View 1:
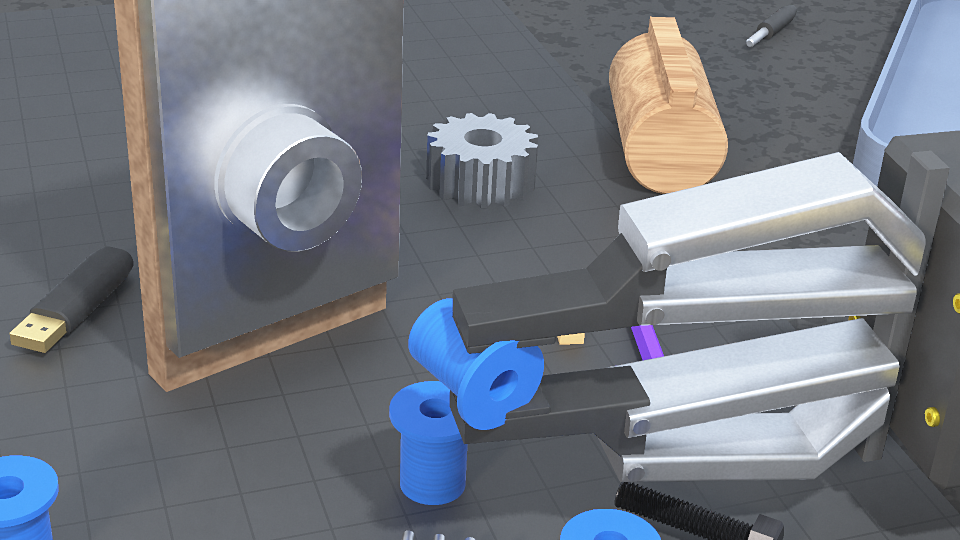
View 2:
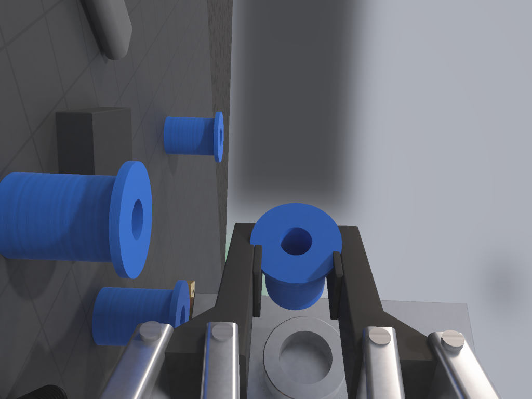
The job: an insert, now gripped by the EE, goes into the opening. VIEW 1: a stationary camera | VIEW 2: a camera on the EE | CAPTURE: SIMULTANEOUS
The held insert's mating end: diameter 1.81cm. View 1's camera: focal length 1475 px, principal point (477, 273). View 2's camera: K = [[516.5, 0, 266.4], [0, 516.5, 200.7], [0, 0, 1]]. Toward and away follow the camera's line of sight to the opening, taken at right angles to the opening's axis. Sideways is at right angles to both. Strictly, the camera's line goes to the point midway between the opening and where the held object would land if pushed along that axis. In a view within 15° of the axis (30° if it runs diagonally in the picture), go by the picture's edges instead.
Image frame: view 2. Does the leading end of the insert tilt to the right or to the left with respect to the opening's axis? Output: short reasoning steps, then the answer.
Leading end at (294, 282)
20 mm back along its center line: (295, 251)
If it were straight, that would be at (298, 252)
The difference has a component of 2.6 px to the left
At about 3.65 px/mm, that's 2.6 / 3.65 = 0.7 mm
Its tail end leans asin(0.7 / 20) = 2° that way, so its leading end points to the right
Answer: Right

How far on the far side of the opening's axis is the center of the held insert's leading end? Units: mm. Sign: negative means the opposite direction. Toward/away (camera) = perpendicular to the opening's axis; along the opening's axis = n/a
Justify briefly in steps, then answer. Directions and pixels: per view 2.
View 2: leading end at (294, 282), opening at (305, 356)
View 1: leading end at (438, 330), opening at (310, 194)
Let g be the gap along the axis, d the offset away from view 2's camera, and s the offset to the right in view 2
s ≈ -7.7 mm
In view 2 it looks 20.6 mm out along the axis: 0.29 g + 0.96 d + 0.06 s = 20.6
In view 1 it looks 44.7 mm out along the axis: 0.67 g - 0.58 d - 0.46 s = 44.7
Solving: g = 63.8 mm, d = 2.7 mm
Answer: 2.7
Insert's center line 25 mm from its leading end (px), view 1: (501, 383)
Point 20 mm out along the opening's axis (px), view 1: (351, 225)
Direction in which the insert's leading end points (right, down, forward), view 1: [-0.61, -0.47, 0.64]
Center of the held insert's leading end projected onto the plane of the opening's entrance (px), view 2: (287, 346)
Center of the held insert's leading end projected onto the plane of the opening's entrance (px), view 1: (298, 221)
